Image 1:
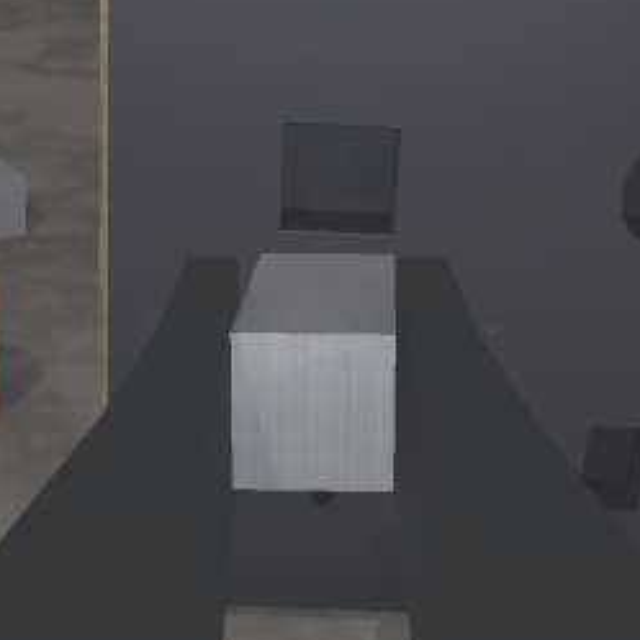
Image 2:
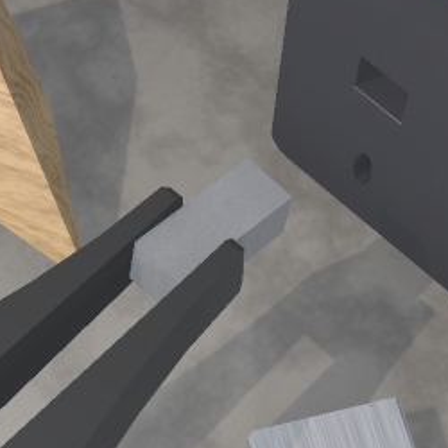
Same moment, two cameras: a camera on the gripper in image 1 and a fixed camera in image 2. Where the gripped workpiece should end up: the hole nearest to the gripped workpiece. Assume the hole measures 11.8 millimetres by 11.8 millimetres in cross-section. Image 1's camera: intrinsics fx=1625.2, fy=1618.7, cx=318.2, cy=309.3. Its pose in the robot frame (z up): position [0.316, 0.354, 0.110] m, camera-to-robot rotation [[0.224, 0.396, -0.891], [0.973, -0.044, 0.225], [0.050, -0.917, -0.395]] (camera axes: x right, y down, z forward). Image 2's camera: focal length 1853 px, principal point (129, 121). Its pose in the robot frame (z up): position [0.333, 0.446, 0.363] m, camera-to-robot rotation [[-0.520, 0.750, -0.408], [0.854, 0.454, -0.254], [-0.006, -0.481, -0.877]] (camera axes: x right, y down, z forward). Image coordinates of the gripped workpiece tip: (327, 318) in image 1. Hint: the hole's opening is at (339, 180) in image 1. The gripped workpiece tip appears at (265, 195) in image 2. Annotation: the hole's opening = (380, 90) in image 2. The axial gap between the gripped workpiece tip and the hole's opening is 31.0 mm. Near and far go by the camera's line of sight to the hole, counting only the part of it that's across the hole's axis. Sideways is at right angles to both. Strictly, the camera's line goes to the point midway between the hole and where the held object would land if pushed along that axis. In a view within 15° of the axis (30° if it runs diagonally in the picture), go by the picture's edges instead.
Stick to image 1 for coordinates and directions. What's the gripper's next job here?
Tilt the gripped workpiece's rear end 2° to the right and 10° away from the viewer, pivoting on its leading end. Roll it 3° clockwise, as seen from its rear end. Move the gripped workpiece 1.5 mm to the right and 2.1 mm toward the viewer. Then slide it straight in.
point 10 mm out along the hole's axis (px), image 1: (340, 213)
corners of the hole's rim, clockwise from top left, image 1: (285, 124), (399, 129), (391, 235), (281, 230)
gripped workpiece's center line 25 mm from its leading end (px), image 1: (314, 397)
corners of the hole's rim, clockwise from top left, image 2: (360, 56), (408, 93), (400, 123), (354, 86)
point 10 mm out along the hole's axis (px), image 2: (346, 123)
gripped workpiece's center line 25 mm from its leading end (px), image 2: (170, 268)
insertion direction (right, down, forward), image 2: [0.70, -0.63, 0.34]
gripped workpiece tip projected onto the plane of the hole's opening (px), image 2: (374, 91)
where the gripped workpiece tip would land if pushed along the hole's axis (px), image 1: (326, 200)
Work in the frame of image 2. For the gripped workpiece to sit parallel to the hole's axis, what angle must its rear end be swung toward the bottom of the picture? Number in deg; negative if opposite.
6
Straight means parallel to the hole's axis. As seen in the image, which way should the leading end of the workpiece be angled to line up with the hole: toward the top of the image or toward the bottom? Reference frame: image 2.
top
